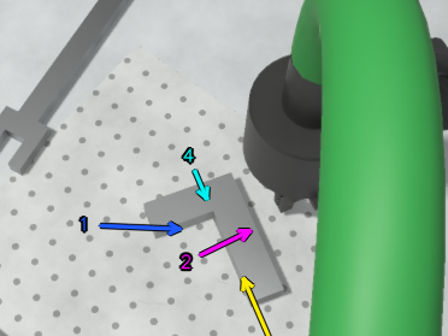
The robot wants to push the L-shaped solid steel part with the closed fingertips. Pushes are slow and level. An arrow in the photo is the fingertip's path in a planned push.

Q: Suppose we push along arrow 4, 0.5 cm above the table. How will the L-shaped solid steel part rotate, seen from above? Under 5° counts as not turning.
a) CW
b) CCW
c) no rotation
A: c
